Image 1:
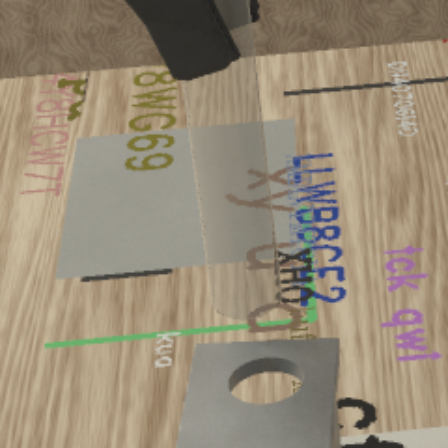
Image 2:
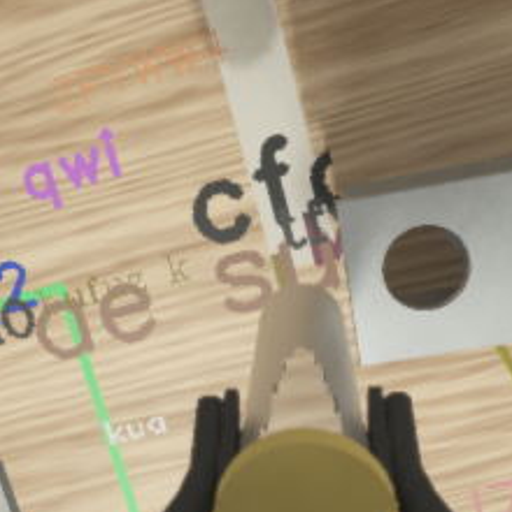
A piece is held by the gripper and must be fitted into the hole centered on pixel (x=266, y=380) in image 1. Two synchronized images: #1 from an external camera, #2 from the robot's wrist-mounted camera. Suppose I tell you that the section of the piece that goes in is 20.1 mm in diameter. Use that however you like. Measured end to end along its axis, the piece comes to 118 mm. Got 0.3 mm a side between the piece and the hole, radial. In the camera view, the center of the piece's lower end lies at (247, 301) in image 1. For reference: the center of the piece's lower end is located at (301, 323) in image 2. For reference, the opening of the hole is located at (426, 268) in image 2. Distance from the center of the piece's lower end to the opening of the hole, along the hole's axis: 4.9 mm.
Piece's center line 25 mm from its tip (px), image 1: (238, 227)
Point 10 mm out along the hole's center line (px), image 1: (262, 350)
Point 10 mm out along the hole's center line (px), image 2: (431, 275)
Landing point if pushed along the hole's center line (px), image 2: (301, 319)
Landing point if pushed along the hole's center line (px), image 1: (249, 315)
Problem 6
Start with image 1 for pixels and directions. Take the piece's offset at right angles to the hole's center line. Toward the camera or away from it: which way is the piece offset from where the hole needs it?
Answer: Away
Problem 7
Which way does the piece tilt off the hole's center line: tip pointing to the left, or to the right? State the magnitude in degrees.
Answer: 0°
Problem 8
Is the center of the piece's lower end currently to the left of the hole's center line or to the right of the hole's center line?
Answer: Left
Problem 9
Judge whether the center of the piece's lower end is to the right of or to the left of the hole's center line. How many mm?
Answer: 2.5 mm left
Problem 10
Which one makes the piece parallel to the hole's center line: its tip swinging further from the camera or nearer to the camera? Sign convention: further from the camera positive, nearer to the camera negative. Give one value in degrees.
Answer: 0
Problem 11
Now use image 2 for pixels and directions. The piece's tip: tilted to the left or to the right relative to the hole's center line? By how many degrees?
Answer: 0°
